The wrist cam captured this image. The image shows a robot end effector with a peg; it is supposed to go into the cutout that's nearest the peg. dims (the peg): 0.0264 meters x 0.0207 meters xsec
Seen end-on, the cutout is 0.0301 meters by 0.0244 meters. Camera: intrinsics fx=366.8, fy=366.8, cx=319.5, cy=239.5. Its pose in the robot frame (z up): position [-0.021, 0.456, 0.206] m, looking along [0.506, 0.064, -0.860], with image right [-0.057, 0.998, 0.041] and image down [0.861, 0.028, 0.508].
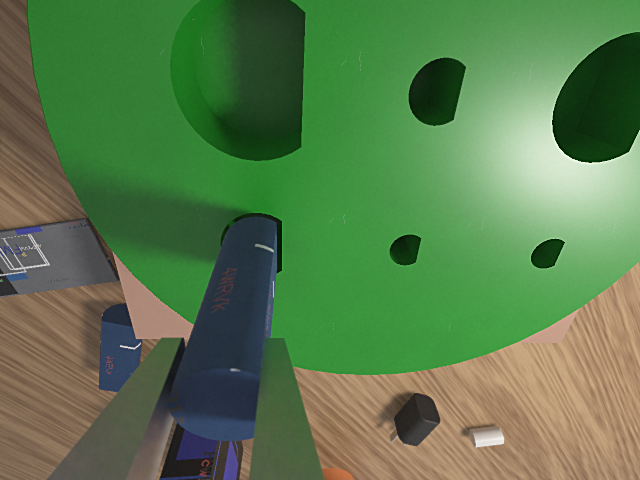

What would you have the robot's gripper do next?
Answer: It's lined up and straight, so push it straight in.
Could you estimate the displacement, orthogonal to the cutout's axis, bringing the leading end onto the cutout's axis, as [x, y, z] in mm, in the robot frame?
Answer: [1.3, 0.1, 0.0]
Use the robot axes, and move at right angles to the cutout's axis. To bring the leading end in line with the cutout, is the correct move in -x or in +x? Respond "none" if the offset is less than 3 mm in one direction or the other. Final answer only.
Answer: none
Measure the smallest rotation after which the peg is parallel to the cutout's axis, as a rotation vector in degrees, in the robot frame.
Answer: [0, 0, 0]
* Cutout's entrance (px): [258, 246]
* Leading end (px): [257, 246]
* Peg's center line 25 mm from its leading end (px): [250, 285]
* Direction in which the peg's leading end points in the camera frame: [-0.05, -0.51, 0.86]
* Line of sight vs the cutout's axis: 32°
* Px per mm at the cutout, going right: 2.5
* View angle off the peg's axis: 32°
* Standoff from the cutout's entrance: 2.1 mm
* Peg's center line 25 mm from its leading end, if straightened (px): [249, 285]
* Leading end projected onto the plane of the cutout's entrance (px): [258, 243]
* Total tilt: 0°
